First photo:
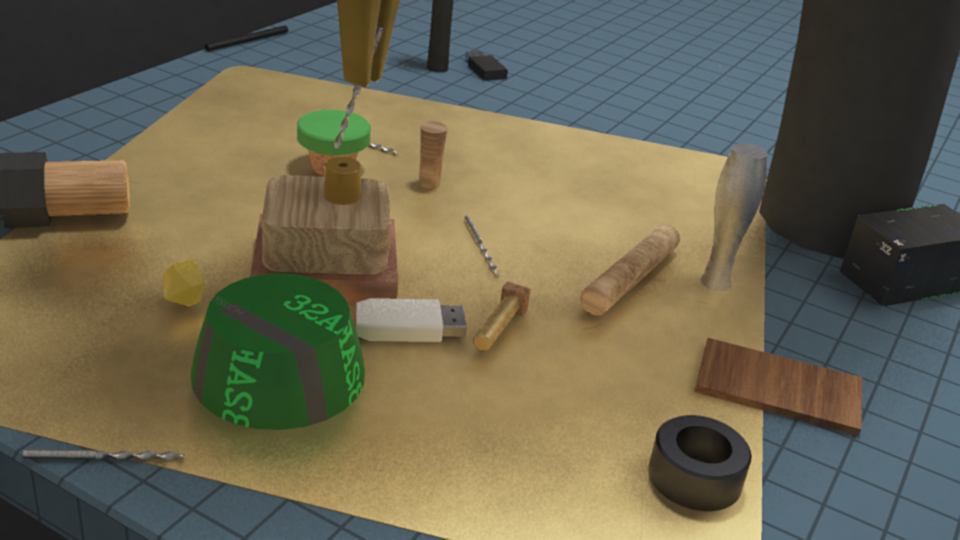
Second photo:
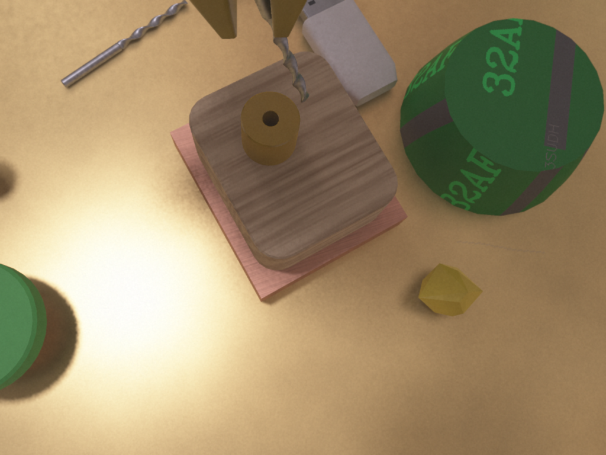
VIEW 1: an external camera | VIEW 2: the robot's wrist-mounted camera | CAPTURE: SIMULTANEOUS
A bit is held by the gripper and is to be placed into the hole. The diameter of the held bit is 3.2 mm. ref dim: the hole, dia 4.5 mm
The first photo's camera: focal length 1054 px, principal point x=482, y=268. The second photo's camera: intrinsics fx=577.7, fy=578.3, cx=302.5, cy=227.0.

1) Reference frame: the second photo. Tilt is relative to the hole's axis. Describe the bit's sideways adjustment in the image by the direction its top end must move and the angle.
Right, 20°
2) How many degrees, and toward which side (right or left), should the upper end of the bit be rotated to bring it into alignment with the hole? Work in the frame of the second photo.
20° to the right
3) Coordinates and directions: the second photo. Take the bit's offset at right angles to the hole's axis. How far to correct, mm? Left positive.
8.2 mm
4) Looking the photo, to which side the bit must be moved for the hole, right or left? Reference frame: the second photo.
Left
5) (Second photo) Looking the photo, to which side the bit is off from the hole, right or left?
Right
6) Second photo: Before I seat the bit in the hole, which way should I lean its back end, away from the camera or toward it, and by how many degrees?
Toward the camera, by 8 degrees.
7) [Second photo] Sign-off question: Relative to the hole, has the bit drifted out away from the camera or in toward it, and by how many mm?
Out away from the camera, 1.8 mm
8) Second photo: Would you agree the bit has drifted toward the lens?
No
